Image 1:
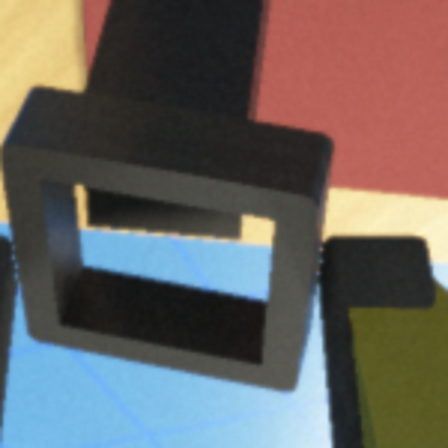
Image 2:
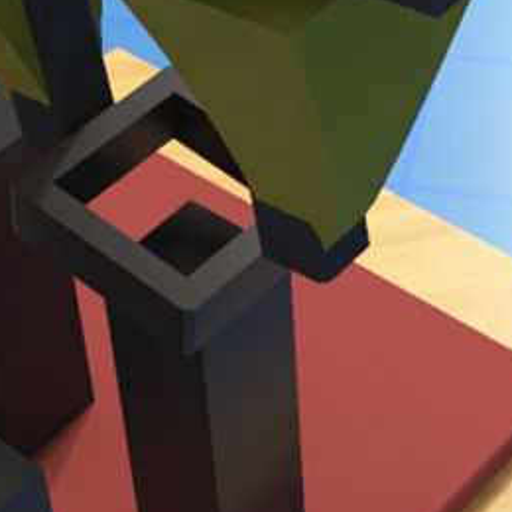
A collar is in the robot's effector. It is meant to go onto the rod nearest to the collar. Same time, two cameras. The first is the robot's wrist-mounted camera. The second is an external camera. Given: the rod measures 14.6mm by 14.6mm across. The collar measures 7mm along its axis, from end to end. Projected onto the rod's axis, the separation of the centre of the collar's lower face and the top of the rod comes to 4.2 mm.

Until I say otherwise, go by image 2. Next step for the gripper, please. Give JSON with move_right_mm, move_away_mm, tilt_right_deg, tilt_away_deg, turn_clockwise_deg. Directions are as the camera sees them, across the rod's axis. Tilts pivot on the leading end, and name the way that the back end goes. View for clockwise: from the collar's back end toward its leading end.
{"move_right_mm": 1.3, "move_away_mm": -1.5, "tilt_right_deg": -6, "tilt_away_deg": 5, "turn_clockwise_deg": 0}
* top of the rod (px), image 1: [162, 178]
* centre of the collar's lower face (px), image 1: [179, 213]
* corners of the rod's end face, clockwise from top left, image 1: [77, 111], [247, 124], [240, 240], [87, 227]
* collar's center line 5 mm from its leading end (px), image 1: [164, 255]
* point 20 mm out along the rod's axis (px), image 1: [129, 354]
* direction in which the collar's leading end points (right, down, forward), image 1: [0.23, -0.78, 0.58]
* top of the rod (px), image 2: [195, 263]
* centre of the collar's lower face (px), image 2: [178, 227]
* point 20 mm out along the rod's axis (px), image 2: [180, 125]
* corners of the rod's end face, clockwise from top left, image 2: [99, 272], [190, 198], [290, 255], [200, 333]
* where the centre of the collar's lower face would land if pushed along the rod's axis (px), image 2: [181, 255]
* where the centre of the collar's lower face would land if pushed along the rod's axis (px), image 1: [185, 180]
